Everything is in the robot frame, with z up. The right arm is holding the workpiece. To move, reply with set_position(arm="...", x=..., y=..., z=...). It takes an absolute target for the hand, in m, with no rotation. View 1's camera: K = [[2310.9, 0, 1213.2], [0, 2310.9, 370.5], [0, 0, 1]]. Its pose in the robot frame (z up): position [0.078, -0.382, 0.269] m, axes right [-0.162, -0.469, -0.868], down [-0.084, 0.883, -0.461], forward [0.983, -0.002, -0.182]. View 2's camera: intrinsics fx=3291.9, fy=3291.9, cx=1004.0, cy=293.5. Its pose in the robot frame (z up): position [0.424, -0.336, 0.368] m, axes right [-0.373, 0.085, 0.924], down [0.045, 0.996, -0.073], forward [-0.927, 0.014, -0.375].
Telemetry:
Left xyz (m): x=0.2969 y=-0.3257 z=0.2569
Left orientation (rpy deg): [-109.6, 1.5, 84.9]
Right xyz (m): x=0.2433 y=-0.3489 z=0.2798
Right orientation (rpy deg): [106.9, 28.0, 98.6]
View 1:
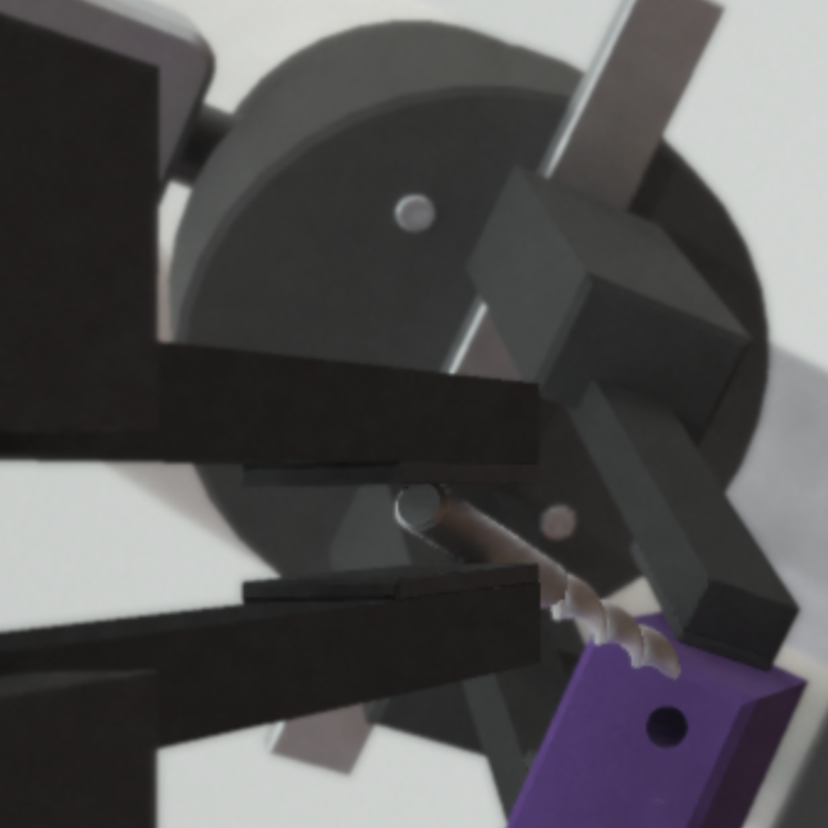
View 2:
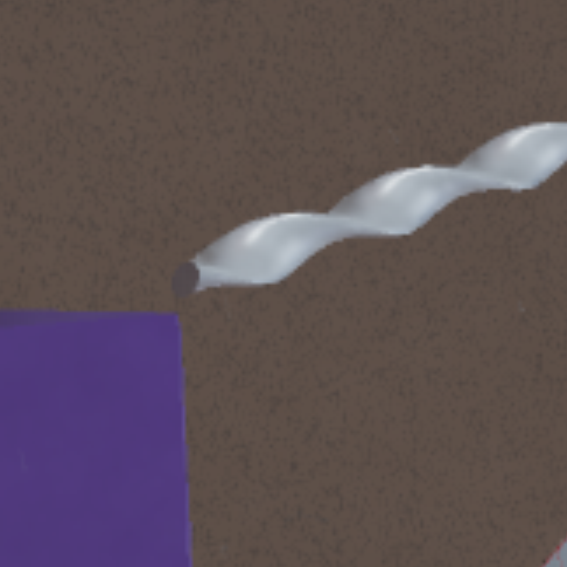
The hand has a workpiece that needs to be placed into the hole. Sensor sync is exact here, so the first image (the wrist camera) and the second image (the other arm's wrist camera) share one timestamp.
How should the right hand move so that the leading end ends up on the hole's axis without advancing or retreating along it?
set_position(arm="right", x=0.2430, y=-0.3423, z=0.2788)
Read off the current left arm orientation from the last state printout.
[-109.6, 1.5, 84.9]
